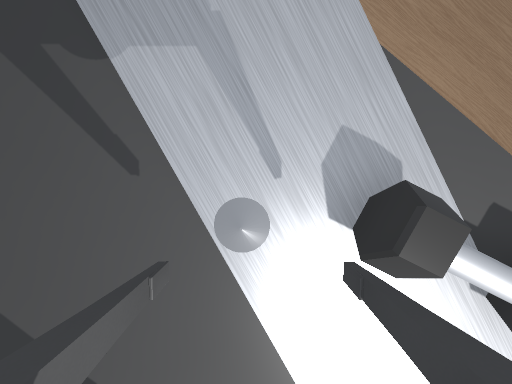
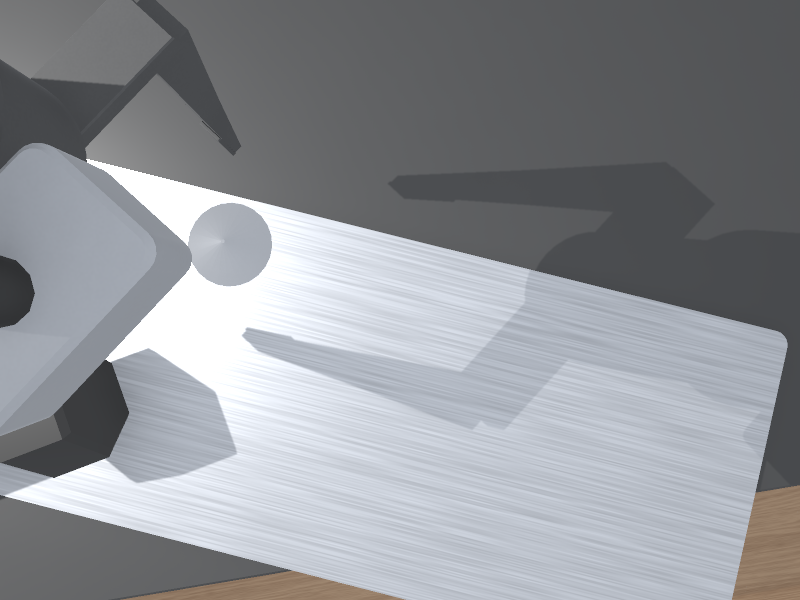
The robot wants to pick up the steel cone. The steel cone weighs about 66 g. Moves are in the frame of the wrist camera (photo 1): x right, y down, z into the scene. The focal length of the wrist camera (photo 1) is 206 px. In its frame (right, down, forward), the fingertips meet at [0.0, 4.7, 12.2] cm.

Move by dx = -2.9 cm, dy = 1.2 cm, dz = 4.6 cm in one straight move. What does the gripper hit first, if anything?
Nothing
